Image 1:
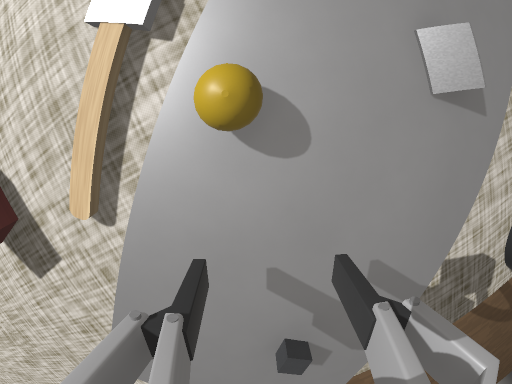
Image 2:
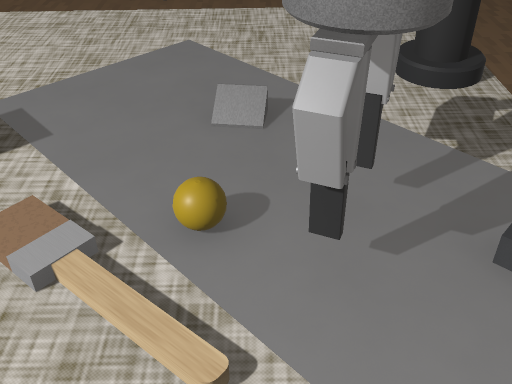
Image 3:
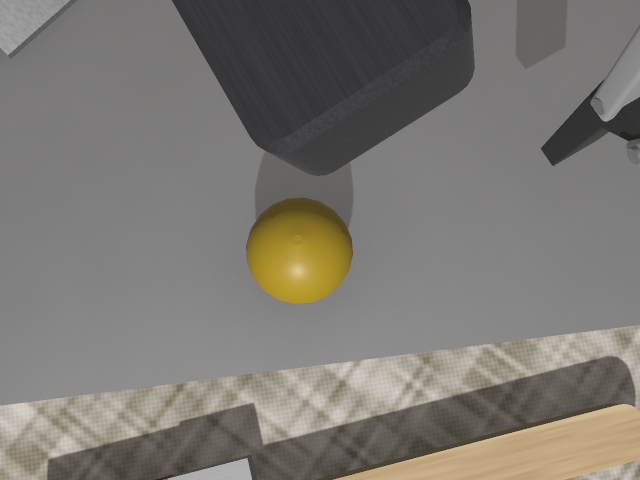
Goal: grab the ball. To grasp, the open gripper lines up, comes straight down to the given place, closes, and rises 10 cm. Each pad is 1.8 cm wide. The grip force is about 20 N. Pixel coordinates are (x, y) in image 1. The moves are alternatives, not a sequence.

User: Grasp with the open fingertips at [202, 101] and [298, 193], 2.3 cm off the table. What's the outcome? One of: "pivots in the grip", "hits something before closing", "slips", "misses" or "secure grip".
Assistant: hits something before closing

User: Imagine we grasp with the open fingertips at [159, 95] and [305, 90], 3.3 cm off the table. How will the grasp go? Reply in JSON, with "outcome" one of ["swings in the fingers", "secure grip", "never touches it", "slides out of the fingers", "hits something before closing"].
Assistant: {"outcome": "slides out of the fingers"}

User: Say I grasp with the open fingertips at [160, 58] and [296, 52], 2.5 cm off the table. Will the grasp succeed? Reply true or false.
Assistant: false

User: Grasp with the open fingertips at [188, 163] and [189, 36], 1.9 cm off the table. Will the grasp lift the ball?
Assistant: No.

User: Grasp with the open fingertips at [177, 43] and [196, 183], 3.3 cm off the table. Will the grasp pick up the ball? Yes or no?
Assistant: No

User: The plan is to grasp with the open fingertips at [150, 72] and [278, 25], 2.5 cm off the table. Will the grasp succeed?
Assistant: No
